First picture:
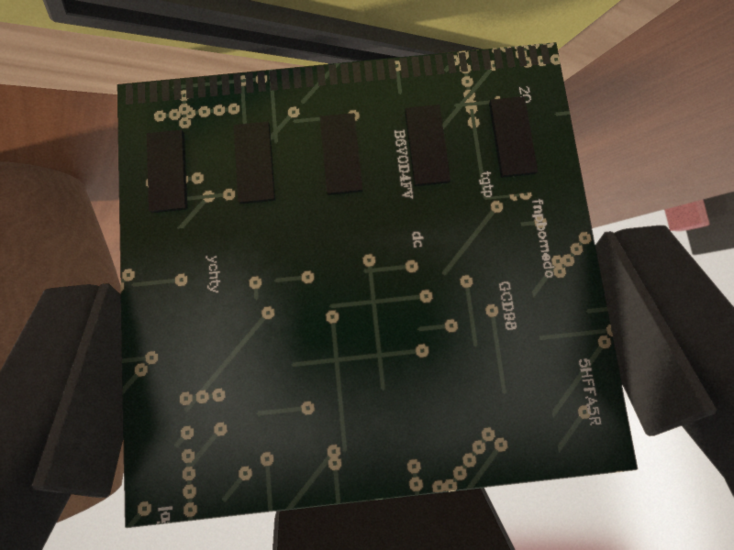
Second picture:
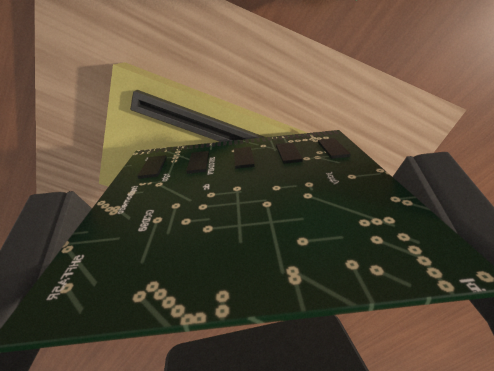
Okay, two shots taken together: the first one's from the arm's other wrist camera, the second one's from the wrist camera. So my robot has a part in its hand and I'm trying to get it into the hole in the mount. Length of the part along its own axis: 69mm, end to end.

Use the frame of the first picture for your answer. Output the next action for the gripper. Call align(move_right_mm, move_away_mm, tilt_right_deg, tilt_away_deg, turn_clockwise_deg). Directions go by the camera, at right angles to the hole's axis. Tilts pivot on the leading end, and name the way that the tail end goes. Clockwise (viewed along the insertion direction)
align(-0.1, 0.0, 4, 2, 25)
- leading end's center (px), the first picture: [338, 65]
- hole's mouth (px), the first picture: [336, 51]
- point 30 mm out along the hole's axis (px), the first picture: [365, 220]
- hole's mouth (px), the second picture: [238, 139]
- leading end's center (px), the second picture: [238, 141]
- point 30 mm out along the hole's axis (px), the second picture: [235, 175]
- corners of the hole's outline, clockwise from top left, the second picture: [140, 100], [326, 168], [324, 173], [139, 107]
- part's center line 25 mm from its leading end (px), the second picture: [241, 173]
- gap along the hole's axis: 2.5 mm
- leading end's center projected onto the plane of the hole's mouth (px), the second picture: [238, 139]
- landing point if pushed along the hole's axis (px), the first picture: [336, 51]
